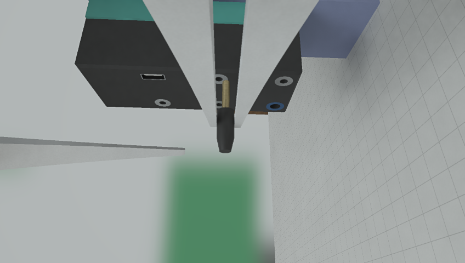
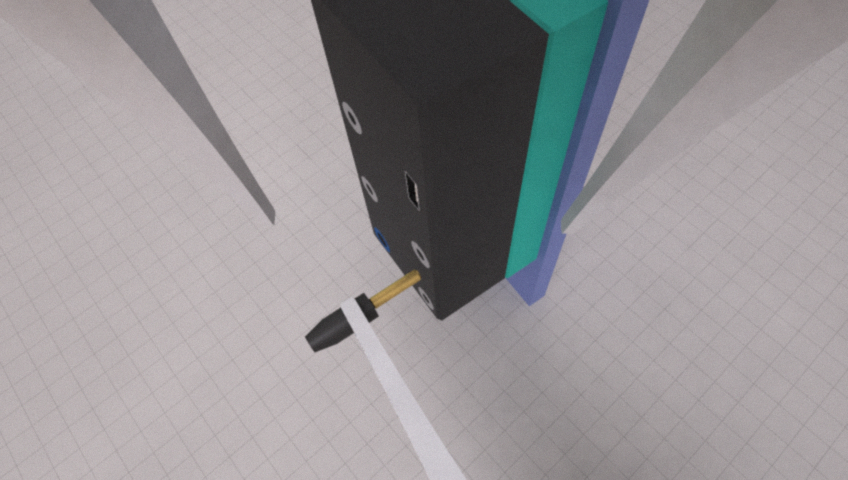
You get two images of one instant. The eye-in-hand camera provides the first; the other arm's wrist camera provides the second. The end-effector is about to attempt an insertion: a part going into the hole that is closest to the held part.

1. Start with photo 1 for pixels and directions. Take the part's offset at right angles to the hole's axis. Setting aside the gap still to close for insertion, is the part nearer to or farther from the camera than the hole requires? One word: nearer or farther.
nearer
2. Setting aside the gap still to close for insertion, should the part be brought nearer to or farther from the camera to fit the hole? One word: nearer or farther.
farther
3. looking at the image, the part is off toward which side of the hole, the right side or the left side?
the right side
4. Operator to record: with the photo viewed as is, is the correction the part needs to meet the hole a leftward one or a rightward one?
Leftward
